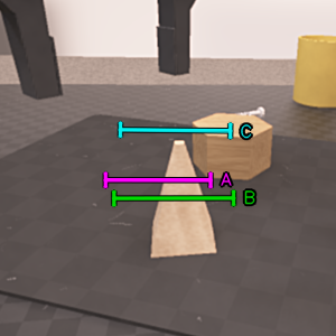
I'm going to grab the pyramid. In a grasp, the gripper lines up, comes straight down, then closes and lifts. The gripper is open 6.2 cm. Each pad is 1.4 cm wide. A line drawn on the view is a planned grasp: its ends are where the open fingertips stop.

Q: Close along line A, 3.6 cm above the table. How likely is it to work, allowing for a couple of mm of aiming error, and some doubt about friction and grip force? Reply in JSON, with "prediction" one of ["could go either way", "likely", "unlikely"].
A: {"prediction": "likely"}
